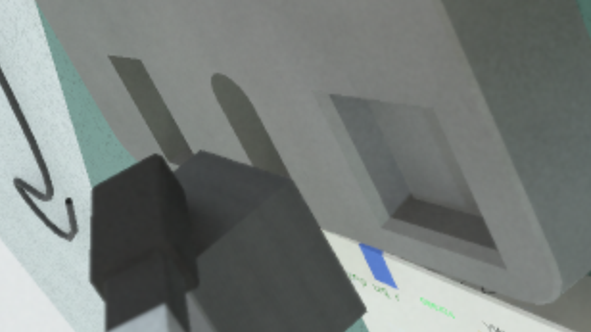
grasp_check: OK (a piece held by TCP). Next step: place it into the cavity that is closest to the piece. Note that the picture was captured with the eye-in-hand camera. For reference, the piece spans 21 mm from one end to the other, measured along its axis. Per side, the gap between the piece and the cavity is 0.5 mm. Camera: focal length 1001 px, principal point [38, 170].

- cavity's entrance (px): [403, 174]
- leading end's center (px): [281, 225]
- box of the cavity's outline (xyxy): [320, 99, 495, 258]
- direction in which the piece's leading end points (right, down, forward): [0.77, -0.61, 0.17]
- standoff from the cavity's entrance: 0.022 m
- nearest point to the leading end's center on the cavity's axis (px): [299, 256]
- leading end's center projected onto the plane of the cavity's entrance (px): [387, 144]

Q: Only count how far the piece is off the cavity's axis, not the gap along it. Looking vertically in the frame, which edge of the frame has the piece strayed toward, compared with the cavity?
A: The top edge

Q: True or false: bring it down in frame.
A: True

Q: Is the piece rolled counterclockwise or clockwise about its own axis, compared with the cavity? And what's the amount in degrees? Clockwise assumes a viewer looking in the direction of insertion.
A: clockwise, 2°

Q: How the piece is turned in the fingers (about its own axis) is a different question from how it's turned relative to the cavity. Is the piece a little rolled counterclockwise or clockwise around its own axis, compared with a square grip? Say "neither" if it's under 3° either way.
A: neither

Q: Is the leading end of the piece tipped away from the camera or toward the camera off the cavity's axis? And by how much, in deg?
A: toward, 1°

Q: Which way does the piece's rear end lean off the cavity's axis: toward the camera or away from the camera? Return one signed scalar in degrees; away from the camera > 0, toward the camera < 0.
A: +1

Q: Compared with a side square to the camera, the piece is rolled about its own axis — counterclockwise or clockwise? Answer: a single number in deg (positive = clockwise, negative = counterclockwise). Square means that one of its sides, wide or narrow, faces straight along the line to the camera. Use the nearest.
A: +32

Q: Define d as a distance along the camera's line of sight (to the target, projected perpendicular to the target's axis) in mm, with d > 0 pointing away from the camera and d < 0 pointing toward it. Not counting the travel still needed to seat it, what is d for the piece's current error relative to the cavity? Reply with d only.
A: -3
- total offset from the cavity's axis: 0.006 m
